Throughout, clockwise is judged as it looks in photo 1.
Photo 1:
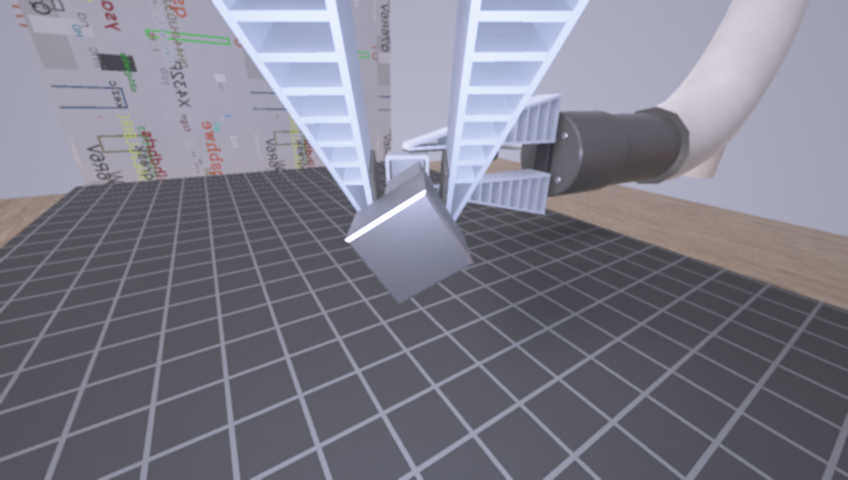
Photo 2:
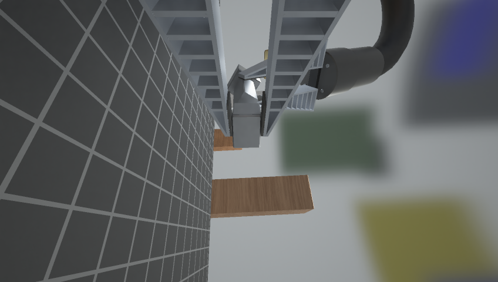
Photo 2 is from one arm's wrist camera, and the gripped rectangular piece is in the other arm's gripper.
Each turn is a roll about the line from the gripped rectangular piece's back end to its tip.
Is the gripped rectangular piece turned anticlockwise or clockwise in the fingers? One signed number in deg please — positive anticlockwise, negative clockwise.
32

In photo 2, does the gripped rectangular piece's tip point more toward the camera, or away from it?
toward

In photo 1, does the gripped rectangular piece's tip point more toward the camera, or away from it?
away
